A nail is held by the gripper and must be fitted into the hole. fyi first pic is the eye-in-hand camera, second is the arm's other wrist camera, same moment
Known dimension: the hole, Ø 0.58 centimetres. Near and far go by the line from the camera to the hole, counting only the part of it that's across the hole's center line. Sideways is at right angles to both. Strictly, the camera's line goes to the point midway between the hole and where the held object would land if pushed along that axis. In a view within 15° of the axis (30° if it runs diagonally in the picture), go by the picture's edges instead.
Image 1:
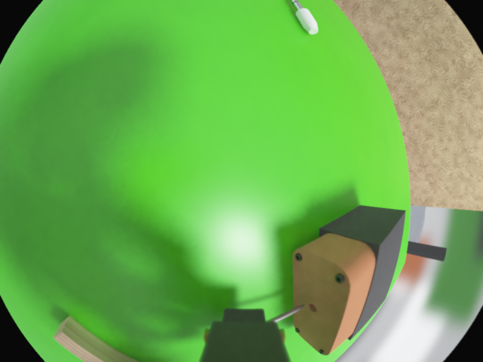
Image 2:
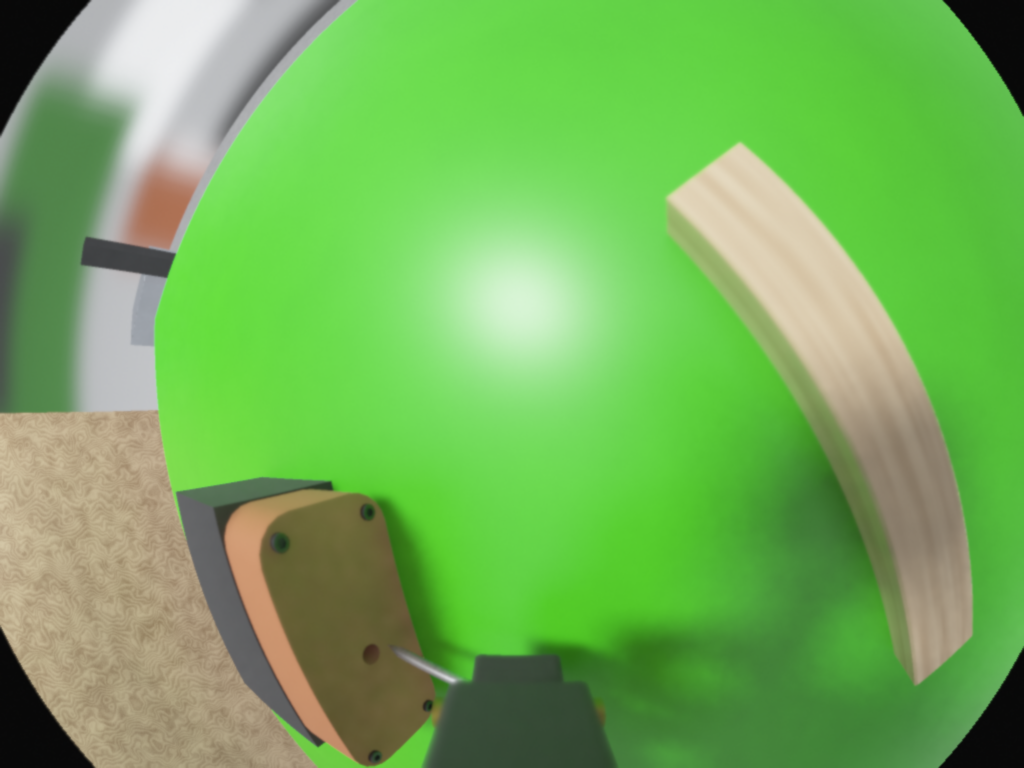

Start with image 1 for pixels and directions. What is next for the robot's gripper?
Swing the nail's rear end 2 degrees toward the bottom of the picture and 10 degrees to the far side, pivoting on its leading end. Shift the nail 4.3 mm toward the bottom of the picture and 2.9 mm to the near side. Then push it straight in.
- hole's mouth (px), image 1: (312, 308)
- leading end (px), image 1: (304, 304)
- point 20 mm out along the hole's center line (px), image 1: (279, 328)
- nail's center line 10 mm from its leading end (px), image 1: (290, 312)
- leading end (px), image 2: (388, 644)
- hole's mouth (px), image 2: (371, 654)
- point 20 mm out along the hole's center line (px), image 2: (437, 678)
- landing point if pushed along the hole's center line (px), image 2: (384, 643)
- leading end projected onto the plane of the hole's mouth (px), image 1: (306, 303)
